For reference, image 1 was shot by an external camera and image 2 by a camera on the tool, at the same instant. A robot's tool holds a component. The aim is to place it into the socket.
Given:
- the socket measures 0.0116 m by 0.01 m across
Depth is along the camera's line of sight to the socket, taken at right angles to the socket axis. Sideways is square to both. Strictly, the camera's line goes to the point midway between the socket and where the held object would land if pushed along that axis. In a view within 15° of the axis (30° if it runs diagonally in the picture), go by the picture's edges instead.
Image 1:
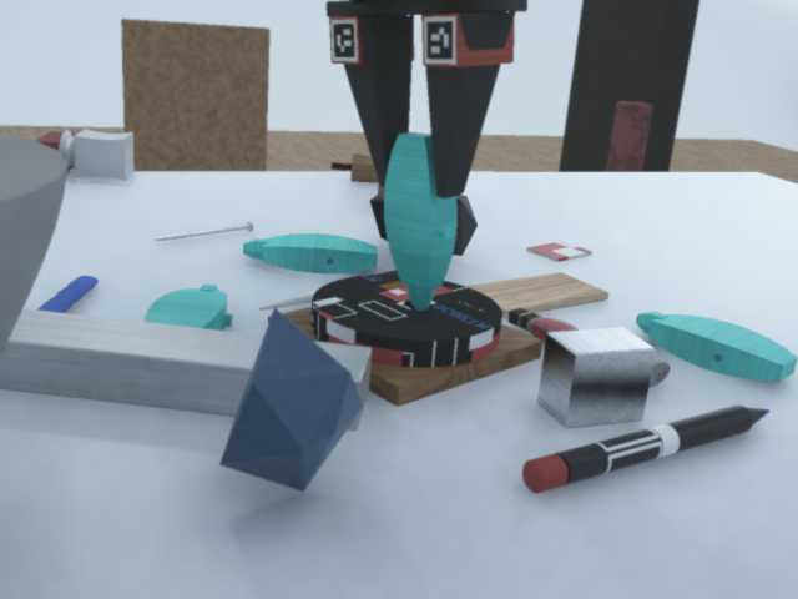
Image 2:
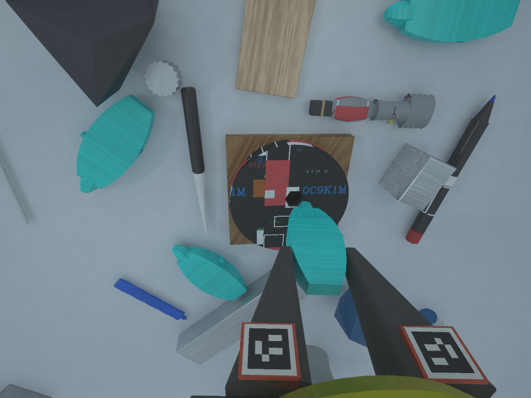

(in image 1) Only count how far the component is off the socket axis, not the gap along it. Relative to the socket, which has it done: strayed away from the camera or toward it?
toward
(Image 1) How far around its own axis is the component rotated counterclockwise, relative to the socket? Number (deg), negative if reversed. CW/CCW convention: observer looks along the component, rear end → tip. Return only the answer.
-2
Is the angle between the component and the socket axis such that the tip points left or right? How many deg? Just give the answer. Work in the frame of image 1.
6° right
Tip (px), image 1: (421, 308)
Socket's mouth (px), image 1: (417, 304)
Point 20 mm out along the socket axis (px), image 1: (421, 257)
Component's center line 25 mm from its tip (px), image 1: (420, 248)
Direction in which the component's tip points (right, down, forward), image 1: [0.02, 0.95, 0.30]
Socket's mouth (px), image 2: (294, 198)
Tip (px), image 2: (303, 204)
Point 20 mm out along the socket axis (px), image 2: (301, 215)
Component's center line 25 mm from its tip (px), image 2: (309, 227)
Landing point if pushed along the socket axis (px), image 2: (303, 203)
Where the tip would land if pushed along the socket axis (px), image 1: (421, 311)
